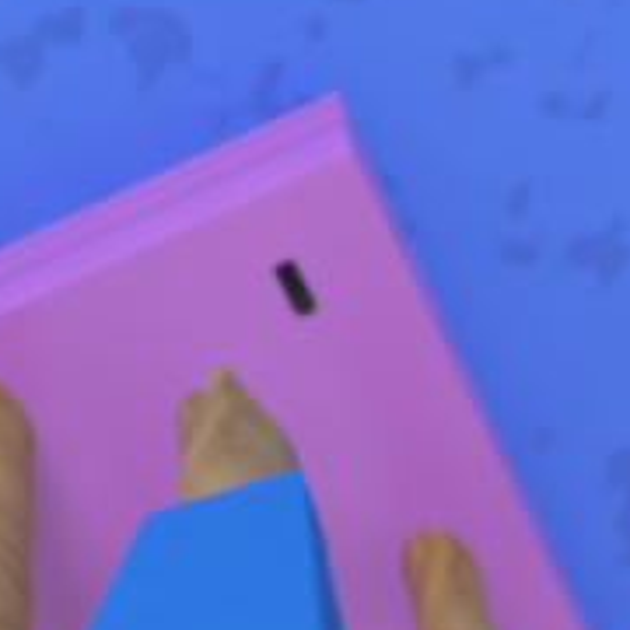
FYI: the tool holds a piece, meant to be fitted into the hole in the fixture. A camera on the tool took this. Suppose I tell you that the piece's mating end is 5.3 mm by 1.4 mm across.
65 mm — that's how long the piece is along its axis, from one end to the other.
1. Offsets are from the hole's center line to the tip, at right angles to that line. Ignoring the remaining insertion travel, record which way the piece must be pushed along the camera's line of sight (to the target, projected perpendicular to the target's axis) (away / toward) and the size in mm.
Away, 7.4 mm
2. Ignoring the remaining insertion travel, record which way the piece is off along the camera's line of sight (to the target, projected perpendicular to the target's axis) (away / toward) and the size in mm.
Toward, 7.4 mm
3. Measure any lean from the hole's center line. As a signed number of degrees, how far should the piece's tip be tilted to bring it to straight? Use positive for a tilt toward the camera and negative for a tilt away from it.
+8°
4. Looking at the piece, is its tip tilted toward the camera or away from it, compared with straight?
away
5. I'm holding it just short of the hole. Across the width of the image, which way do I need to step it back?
To the right.
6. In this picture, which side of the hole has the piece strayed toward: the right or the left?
It has strayed toward the left.
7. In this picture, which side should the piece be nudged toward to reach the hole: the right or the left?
It should be nudged toward the right.
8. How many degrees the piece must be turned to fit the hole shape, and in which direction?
11° clockwise
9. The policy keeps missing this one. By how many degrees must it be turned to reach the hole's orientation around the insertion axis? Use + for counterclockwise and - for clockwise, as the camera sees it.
-11°
